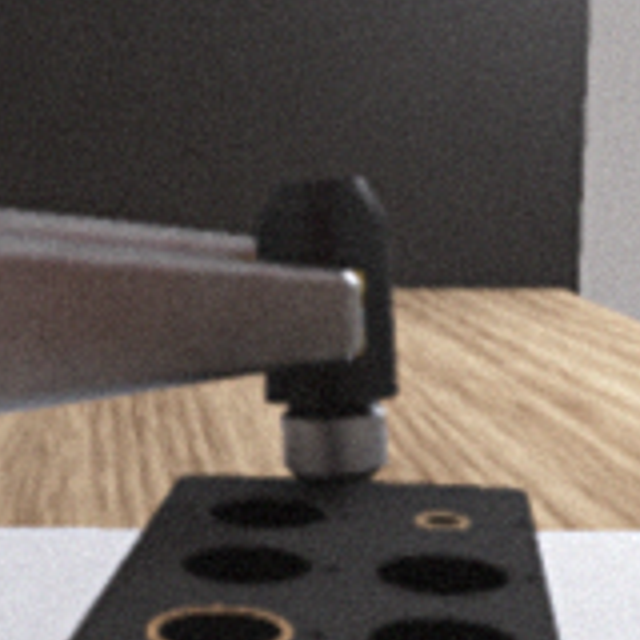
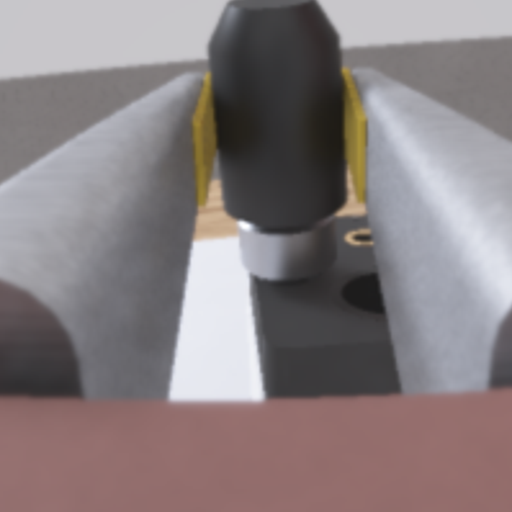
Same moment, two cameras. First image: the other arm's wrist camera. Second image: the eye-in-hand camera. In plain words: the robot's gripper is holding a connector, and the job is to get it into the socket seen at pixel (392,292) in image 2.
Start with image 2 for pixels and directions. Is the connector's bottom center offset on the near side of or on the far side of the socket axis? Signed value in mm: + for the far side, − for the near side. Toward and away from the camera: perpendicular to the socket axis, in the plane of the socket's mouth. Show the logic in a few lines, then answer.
Image 2: bottom at x=290, y=269, socket at x=392, y=292
Image 1: bottom at x=337, y=479, socket at x=267, y=513
Let g be the gap along the axis, d the offset away from image 2's camera, and s the offset to the right in image 2
s ≈ -18.7 mm
In image 2 it looks 3.9 mm out along the axis: 0.91 g + 0.42 d + 0.03 s = 3.9
In image 1 it looks 11.6 mm across the axis (right is positive): 0.97 d - 0.25 s = 11.6
Solving: g = 1.6 mm, d = 7.1 mm
Answer: 7.1
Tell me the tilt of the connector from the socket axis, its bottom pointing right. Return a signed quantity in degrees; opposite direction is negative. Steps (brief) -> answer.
Bottom at x=290, y=269
30 mm back along its center line: x=279, y=115
If it were straight, that would be at x=285, y=111
The difference has a component of 5.5 px left
At about 5.74 px/mm, that's 5.5 / 5.74 = 1.0 mm
Its rear end leans asin(1.0 / 30) = 2° that way, so its bottom points right
Answer: 2
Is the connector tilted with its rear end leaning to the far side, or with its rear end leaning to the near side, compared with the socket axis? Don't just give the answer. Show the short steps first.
Bottom at x=290, y=269
30 mm back along its center line: x=279, y=115
If it were straight, that would be at x=285, y=111
The difference has a component of 3.6 px to the near side
At about 1.34 px/mm, that's 3.6 / 1.34 = 2.7 mm
Its rear end leans asin(2.7 / 30) = 5° that way, so its bottom points to the far side
Answer: near side
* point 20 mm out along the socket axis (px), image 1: x=269, y=389
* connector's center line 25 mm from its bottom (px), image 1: x=327, y=331
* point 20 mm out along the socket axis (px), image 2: x=394, y=185
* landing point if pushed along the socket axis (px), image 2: x=290, y=277
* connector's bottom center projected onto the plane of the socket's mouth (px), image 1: x=336, y=488
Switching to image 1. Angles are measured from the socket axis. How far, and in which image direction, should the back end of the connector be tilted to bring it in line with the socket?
5° to the right
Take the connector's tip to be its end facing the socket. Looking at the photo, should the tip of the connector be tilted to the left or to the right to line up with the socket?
To the left.
